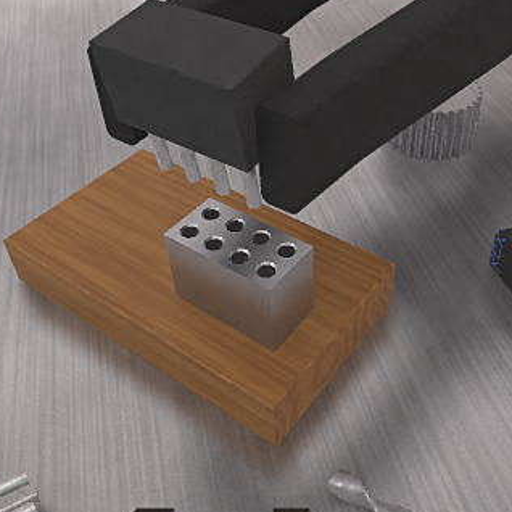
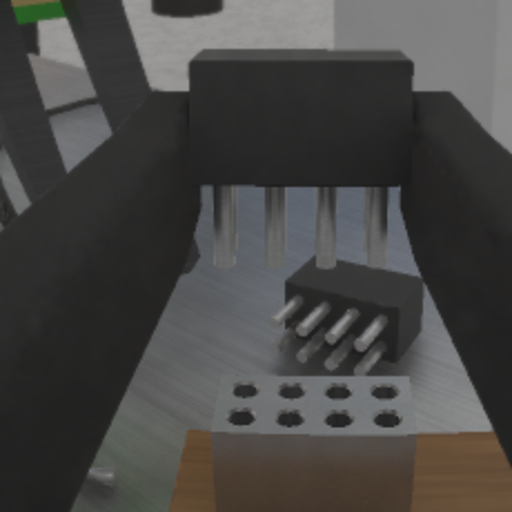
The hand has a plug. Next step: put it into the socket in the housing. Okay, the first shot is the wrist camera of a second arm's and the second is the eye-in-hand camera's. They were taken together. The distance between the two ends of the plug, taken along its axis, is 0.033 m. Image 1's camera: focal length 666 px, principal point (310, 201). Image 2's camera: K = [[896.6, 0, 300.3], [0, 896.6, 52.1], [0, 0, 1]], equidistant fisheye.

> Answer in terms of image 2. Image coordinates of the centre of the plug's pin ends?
(300, 257)

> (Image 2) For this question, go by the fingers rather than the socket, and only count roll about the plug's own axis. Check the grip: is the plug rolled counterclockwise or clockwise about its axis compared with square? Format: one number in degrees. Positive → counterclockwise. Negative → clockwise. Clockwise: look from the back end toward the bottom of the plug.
0

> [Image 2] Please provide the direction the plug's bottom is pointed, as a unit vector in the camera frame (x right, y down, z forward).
[0.00, 1.00, 0.10]

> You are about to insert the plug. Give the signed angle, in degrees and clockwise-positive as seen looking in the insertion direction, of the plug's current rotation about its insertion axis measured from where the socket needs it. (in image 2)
-2°

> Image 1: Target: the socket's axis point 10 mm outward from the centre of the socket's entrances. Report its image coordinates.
(233, 209)

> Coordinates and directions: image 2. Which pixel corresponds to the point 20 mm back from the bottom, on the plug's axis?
(300, 136)

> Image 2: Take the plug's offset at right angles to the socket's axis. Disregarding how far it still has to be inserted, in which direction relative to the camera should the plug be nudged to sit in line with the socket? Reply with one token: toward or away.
toward

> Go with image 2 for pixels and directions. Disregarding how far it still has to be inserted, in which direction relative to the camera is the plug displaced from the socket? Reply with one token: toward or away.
away

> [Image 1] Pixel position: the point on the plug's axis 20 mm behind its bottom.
(201, 96)

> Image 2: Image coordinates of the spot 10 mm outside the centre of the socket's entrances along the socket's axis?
(315, 355)

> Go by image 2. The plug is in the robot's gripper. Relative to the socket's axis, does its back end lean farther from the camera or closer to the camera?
farther

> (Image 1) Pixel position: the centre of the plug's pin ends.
(220, 172)

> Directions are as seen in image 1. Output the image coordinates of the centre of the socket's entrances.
(237, 240)

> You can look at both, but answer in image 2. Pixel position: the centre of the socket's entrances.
(314, 404)

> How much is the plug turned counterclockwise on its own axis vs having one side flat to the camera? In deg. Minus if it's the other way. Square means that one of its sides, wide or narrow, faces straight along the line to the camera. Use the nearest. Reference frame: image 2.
0

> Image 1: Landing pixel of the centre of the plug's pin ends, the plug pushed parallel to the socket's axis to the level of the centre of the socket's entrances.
(231, 257)

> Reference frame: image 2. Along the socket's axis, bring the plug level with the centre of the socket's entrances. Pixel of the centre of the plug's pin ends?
(300, 386)

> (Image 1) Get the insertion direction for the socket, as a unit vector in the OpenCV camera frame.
[0.01, 0.77, 0.64]

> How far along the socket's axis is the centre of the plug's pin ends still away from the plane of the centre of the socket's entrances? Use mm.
25.5 mm
